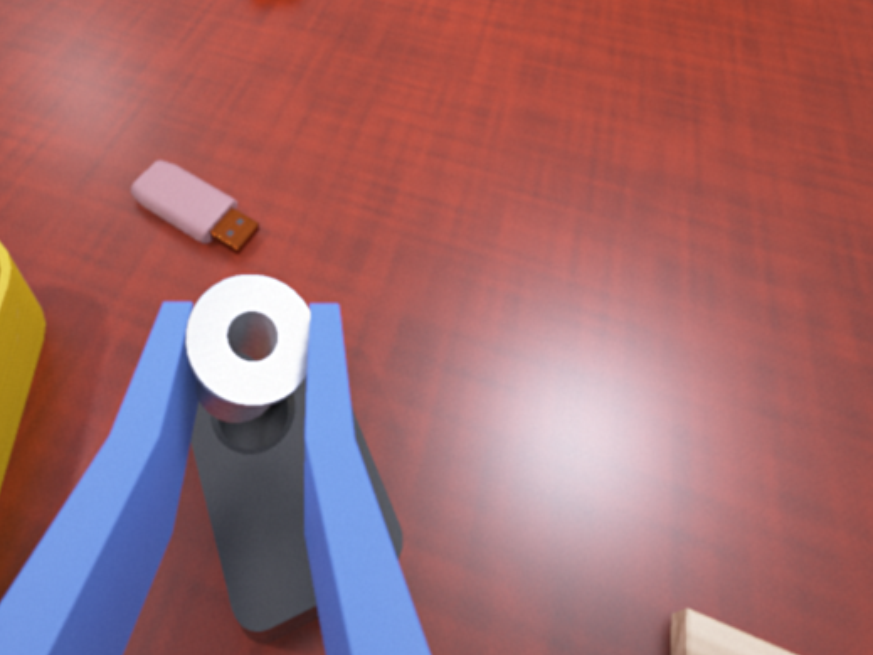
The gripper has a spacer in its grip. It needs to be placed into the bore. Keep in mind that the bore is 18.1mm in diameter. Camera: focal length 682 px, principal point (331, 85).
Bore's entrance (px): (252, 408)
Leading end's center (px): (236, 376)
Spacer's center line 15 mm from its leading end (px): (248, 347)
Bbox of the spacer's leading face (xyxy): [193, 334, 278, 422]
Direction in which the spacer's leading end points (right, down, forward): [-0.24, 0.67, 0.70]
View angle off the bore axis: 19.8 degrees
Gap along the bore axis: 42 mm
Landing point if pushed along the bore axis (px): (250, 444)
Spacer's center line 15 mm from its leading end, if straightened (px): (230, 344)
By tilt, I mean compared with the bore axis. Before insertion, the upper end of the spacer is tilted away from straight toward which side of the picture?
Right
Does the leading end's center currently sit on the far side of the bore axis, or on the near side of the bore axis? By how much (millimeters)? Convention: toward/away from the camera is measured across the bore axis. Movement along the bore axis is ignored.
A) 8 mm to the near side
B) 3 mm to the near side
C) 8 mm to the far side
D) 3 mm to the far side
A
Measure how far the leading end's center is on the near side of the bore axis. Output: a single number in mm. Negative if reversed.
8
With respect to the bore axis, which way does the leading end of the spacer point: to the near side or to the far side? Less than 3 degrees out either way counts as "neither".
Far side
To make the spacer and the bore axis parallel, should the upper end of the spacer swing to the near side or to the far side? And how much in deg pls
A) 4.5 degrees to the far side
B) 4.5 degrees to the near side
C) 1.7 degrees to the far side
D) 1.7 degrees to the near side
A
